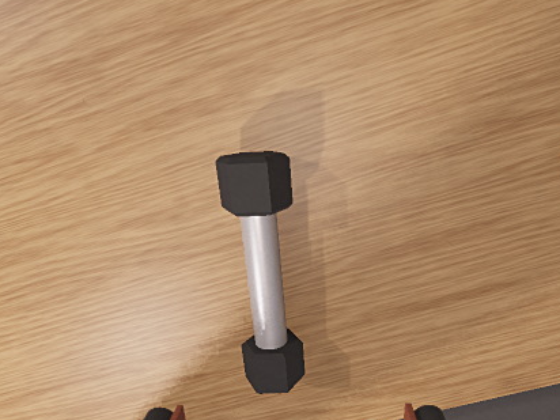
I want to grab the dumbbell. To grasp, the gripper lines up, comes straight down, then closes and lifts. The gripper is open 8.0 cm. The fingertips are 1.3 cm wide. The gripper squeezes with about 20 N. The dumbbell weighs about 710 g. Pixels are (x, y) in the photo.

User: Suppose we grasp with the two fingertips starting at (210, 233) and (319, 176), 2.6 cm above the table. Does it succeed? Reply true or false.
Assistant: false
